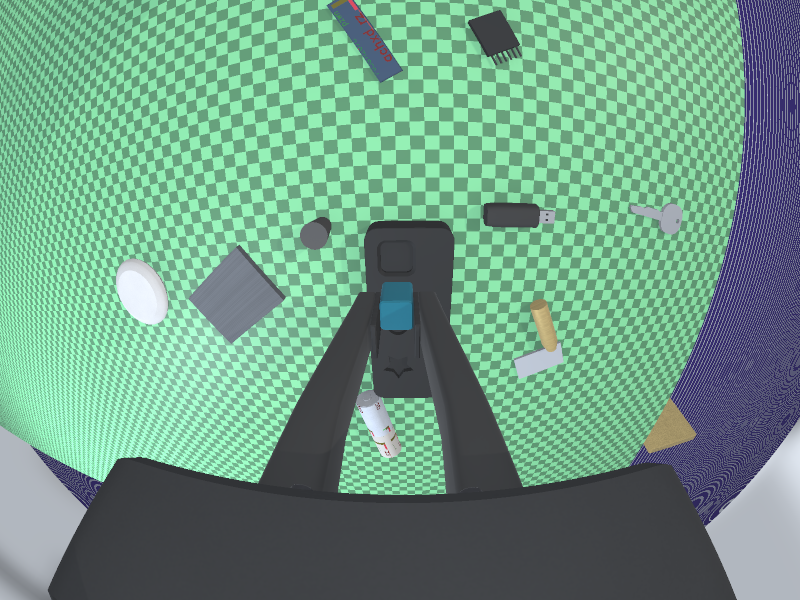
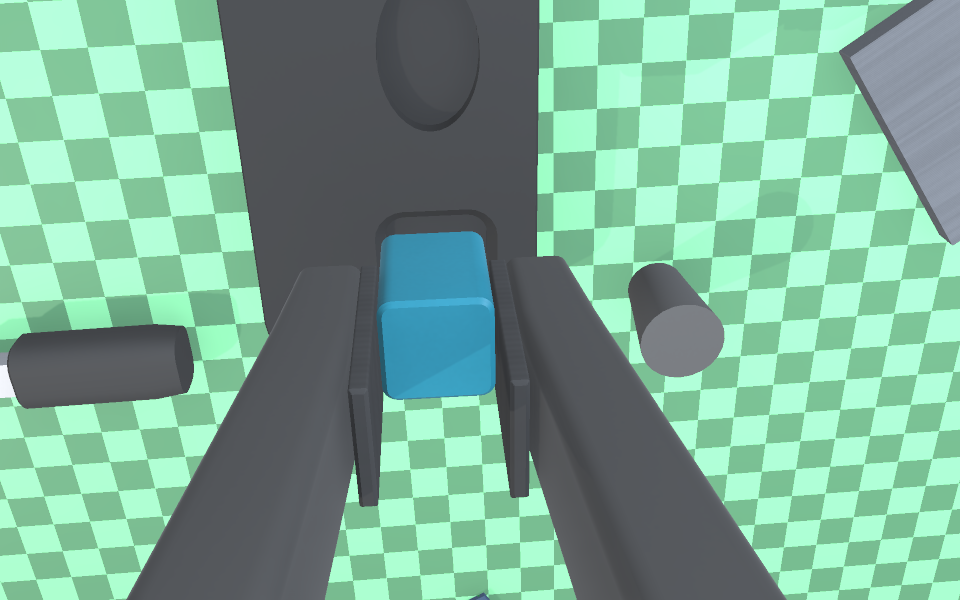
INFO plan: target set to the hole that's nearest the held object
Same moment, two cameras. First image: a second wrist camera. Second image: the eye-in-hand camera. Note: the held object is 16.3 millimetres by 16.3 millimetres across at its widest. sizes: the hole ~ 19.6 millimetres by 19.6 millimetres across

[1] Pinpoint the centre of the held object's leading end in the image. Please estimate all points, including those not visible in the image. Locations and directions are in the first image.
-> (397, 295)
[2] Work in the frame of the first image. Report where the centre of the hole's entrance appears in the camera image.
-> (396, 258)
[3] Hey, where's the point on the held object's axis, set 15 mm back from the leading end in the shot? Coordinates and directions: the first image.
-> (397, 308)
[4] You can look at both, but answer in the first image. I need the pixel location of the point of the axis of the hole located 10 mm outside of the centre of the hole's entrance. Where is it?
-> (396, 264)
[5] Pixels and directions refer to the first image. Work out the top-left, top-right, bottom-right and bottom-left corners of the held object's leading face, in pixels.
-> (383, 282), (411, 282), (411, 306), (384, 307)
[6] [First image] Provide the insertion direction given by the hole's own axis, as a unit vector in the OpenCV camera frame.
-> [0.01, -0.46, 0.89]
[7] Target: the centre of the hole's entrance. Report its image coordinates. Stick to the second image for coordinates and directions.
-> (437, 266)
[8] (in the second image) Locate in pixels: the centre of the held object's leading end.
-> (433, 276)
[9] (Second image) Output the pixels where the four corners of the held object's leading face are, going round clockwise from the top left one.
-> (384, 237), (478, 233), (480, 314), (391, 318)
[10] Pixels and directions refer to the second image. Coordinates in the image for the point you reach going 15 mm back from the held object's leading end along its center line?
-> (436, 323)
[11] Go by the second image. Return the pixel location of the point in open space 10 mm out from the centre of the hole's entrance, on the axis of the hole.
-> (439, 290)
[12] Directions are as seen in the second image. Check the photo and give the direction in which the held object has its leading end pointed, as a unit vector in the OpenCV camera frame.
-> [-0.07, -0.47, 0.88]
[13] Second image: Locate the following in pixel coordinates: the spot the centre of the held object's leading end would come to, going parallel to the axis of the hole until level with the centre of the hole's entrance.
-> (430, 212)
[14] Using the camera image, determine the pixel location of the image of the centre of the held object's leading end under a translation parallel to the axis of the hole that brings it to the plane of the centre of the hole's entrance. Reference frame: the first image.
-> (398, 276)
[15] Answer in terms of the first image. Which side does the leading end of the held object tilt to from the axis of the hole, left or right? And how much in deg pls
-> 0°
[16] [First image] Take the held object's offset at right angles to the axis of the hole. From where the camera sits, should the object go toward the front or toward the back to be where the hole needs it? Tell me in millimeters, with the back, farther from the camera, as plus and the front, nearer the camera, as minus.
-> -11.3 mm
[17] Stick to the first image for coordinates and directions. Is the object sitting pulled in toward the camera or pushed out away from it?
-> Pushed out away from the camera, 11.3 mm.
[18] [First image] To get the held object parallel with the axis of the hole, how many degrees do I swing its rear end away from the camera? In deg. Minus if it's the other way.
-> 0
